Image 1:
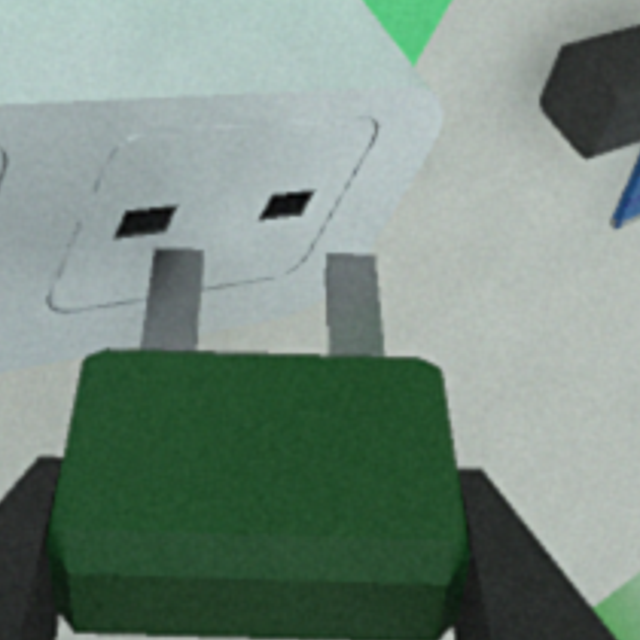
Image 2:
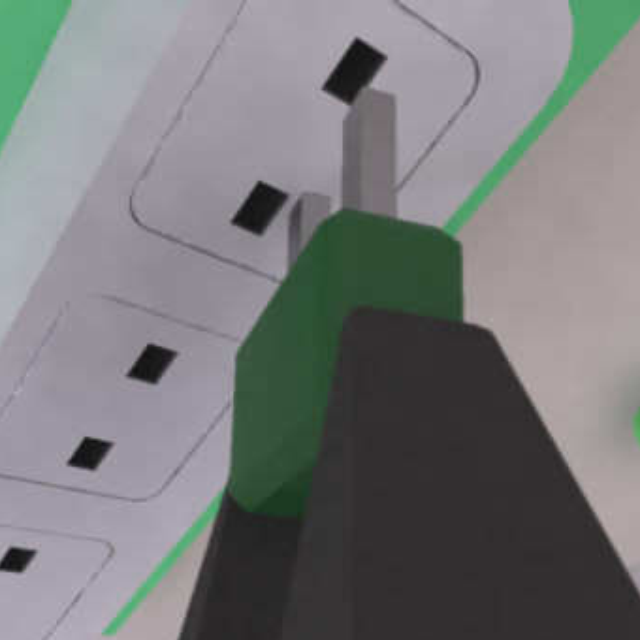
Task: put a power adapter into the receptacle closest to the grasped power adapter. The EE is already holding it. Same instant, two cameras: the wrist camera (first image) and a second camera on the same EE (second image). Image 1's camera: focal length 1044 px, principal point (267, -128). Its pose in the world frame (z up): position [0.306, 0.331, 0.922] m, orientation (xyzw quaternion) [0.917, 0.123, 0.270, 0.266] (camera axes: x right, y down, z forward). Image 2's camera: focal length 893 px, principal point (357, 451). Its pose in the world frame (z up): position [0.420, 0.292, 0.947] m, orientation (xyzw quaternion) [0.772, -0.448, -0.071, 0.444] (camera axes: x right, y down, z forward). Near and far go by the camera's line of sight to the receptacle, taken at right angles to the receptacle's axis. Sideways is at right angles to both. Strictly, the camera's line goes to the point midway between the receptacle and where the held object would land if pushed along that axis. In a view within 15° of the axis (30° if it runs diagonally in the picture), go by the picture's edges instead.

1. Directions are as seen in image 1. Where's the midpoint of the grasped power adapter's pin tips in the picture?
(264, 259)
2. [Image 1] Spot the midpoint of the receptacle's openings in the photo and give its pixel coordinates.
(219, 213)
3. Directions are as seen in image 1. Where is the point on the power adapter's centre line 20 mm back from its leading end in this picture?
(261, 400)
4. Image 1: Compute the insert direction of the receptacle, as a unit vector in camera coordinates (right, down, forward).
[-0.43, -0.55, 0.71]
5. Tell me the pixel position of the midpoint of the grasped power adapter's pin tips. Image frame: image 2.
(336, 158)
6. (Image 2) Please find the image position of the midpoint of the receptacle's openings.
(305, 144)
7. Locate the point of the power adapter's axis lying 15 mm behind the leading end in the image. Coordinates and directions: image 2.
(334, 268)
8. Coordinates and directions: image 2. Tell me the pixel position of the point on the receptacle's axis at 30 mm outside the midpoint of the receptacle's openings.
(374, 292)
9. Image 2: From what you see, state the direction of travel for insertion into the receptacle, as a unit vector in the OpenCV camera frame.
[-0.29, -0.75, 0.60]
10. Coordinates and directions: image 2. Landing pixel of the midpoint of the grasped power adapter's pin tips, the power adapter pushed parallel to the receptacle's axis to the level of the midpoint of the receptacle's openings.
(319, 124)
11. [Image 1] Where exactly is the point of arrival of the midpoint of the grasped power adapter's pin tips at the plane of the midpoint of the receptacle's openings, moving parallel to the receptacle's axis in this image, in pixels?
(239, 211)
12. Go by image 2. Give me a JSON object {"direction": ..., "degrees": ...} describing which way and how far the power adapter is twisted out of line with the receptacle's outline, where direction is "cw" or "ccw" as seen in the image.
{"direction": "ccw", "degrees": 21}
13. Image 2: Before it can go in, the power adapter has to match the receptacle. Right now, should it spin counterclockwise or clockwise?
clockwise
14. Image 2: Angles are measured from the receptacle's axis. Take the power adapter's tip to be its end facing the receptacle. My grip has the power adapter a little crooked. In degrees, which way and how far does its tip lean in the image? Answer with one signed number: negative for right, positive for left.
-23°
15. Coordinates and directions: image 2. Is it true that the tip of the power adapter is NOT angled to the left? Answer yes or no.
yes
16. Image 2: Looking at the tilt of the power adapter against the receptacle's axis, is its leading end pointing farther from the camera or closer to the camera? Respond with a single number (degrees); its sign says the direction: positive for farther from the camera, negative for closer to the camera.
-16
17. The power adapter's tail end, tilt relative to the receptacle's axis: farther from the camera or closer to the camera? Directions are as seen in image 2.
Farther
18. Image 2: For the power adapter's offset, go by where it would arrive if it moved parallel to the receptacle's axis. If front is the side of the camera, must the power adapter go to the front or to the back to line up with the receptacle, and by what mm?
To the back, 1.6 mm.
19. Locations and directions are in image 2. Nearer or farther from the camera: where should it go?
farther
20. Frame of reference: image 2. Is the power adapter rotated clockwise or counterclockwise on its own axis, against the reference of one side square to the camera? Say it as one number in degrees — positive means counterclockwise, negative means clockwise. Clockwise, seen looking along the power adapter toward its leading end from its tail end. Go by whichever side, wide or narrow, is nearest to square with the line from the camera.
-19
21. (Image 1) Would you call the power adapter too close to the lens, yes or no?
No
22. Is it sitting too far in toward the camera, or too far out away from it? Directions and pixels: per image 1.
Too far out away from it
